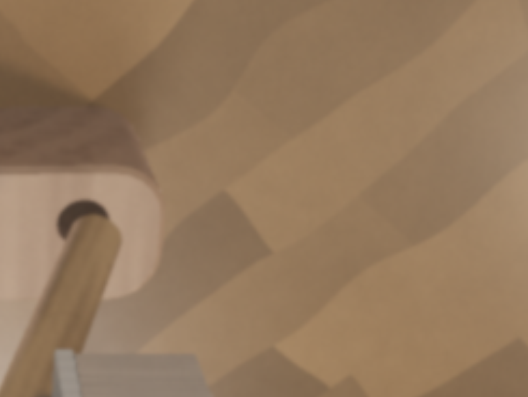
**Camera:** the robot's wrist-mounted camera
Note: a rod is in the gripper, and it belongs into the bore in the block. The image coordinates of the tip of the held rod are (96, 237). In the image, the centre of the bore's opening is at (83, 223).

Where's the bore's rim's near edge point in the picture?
(77, 200)
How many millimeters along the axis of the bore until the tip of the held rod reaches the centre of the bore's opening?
12.0 mm
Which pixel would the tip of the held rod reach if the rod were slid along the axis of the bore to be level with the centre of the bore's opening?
(86, 201)
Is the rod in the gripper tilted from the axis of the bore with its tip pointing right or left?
right
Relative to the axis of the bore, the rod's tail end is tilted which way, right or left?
left
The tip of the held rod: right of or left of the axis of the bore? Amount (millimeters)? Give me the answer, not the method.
1.4 mm right
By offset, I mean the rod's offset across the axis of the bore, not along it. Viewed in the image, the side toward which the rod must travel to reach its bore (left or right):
Left
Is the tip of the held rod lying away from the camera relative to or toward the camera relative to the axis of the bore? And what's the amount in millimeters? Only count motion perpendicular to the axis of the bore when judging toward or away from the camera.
3.8 mm toward
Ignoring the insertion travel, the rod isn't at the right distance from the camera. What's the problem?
It's too close to the camera.
